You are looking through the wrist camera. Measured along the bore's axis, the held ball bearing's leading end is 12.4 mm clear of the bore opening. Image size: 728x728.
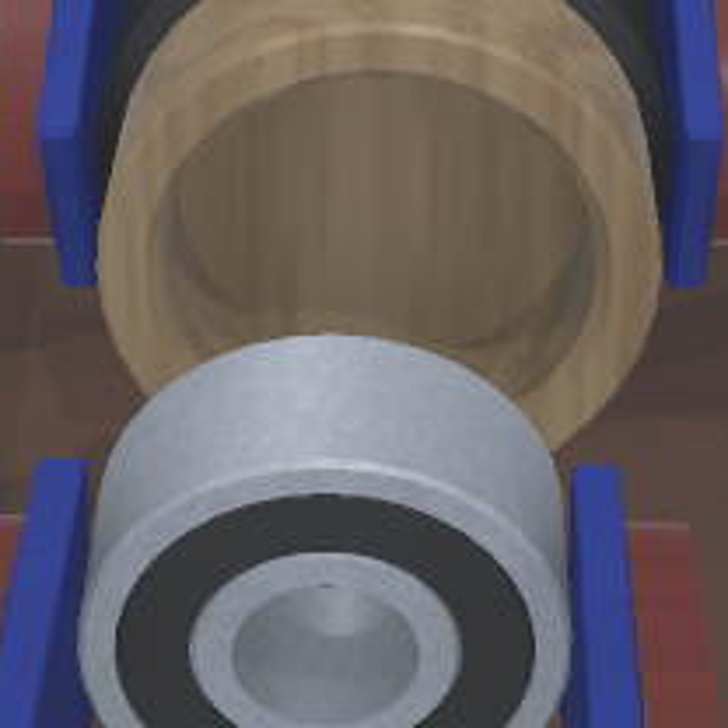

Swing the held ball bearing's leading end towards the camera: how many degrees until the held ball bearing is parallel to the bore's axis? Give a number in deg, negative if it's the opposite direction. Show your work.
If it were straight, the held ball bearing would be seen about 39° from end-on
It's seen about 43° from end-on
Its tail end leans 43 - 39 = 4° farther from the camera, so its leading end points closer to the camera
Answer: -4
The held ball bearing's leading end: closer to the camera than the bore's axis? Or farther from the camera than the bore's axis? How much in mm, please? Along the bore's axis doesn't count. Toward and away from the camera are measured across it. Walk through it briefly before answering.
Leading end at (331, 520), bore at (379, 275)
Gap along the axis ≈ 12.4 mm
Pushed straight in, it lands at (340, 372)
Its miss has a component of 98.7 px farther from the camera
Scale that way ≈ 15.26 px/mm
Offset = 98.7 / 15.26 = 6.5 mm
Answer: 6.5 mm farther
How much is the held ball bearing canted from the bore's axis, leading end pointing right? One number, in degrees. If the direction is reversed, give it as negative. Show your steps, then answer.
Leading end at (331, 520)
10 mm back along its center line: (325, 670)
If it were straight, that would be at (322, 659)
The difference has a component of 3.2 px right
At about 21.1 px/mm, that's 3.2 / 21.1 = 0.2 mm
Its tail end leans asin(0.2 / 10) = 1° that way, so its leading end points left
Answer: -1
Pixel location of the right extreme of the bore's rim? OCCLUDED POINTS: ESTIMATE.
(597, 285)
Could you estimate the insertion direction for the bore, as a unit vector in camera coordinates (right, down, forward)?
[-0.02, -0.37, 0.93]
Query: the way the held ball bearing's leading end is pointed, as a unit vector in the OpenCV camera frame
[-0.03, -0.43, 0.90]
